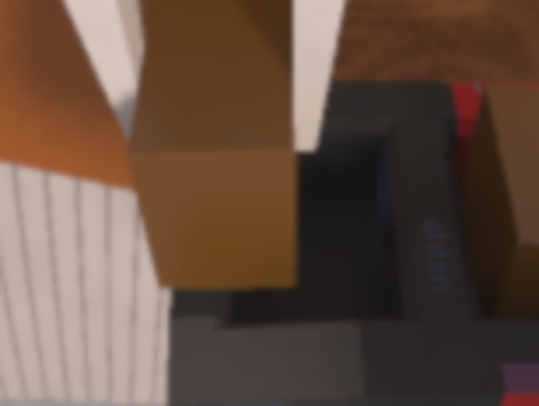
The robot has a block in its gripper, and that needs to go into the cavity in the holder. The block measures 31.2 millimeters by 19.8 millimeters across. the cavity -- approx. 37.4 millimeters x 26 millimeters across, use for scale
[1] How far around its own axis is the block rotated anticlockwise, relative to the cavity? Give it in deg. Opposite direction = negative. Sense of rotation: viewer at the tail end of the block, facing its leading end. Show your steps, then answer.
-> Across its leading end, its midline runs from [166, 206] to [295, 204]
Matched to the cavity, that would run from [166, 208] to [295, 202]
So it's rolled about 2° clockwise
Final answer: -2
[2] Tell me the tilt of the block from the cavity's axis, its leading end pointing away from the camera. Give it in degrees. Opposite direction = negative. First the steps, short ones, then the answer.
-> If it were straight, the block would be seen about 39° from end-on
It's seen about 39° from end-on
Its tail end leans 39 - 39 = 0°
Final answer: 0
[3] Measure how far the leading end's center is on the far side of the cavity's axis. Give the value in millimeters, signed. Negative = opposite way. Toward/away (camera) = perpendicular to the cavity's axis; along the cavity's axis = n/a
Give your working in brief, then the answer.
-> Leading end at [230, 205], cavity at [311, 213]
Gap along the axis ≈ 2.0 mm
Pushed straight in, it lands at [231, 213]
Its miss has a component of 2.9 px further from the camera
Scale that way ≈ 5.02 px/mm
Offset = 2.9 / 5.02 = 0.6 mm
Final answer: 0.6
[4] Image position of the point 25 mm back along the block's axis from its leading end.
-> [219, 89]
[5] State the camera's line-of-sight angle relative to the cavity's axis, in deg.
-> 38°
